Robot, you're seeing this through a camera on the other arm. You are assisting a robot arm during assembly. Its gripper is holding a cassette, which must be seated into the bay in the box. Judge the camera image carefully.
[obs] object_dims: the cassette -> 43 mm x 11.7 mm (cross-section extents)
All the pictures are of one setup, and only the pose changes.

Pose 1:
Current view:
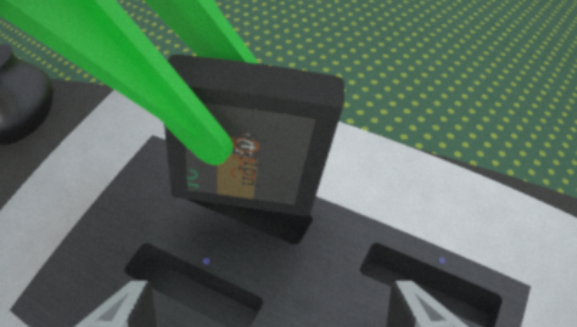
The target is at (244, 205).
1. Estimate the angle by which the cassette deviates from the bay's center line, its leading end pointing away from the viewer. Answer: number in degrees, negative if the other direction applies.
2.7

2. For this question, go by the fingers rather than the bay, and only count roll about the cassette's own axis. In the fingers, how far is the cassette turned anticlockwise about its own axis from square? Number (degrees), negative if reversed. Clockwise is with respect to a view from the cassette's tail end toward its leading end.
22.2

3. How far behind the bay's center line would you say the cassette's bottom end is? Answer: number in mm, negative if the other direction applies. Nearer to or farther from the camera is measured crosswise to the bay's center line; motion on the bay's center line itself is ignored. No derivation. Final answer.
0
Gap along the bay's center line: 7 mm

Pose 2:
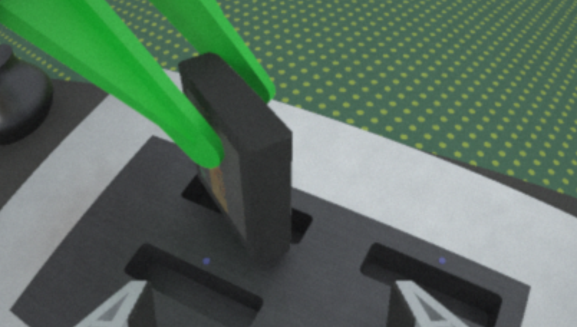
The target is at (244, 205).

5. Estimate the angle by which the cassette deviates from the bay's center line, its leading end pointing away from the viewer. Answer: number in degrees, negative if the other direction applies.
-2.8

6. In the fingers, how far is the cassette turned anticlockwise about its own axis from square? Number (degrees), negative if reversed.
-31.9

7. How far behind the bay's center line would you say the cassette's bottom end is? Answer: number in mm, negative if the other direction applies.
-2
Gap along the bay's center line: 1 mm

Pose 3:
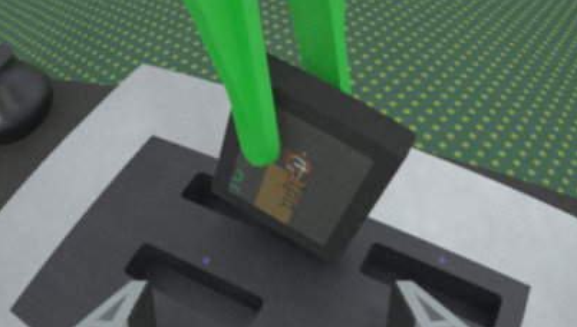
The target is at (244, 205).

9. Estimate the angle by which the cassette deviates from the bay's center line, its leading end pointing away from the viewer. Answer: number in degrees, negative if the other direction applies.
-0.8

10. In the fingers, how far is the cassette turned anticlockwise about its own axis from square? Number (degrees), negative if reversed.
27.0

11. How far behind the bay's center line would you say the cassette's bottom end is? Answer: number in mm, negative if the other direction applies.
-9
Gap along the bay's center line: 6 mm
